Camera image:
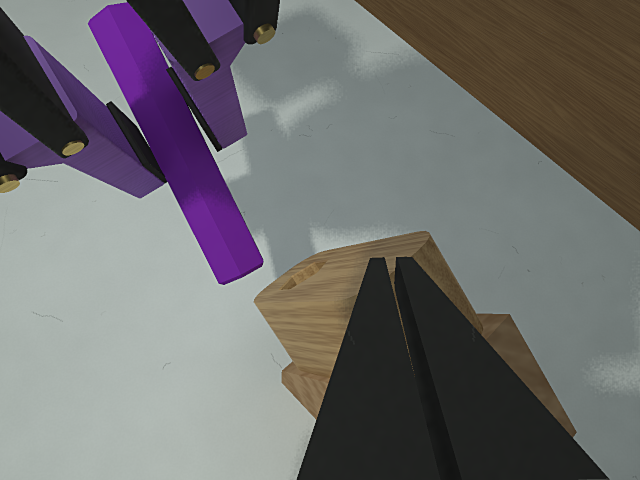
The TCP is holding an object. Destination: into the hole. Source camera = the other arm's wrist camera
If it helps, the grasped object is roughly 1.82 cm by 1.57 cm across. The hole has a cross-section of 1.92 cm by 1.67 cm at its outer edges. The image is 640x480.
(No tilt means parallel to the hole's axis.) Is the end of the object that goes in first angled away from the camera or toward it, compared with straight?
toward
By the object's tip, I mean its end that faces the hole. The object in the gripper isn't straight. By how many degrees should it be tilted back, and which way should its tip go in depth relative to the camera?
2°, tip away from the camera
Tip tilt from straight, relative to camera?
2° toward the camera.
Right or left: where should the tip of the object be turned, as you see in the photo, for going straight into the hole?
right
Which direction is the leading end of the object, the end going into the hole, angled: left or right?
left
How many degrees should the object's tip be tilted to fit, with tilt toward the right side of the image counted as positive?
7°
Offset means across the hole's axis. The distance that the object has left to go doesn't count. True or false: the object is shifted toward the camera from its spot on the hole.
True
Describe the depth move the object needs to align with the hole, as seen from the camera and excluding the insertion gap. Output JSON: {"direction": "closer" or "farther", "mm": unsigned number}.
{"direction": "farther", "mm": 4.2}
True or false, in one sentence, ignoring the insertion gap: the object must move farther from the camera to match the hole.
True, it must move farther from the camera.
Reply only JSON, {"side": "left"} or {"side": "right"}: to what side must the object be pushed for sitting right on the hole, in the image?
{"side": "right"}
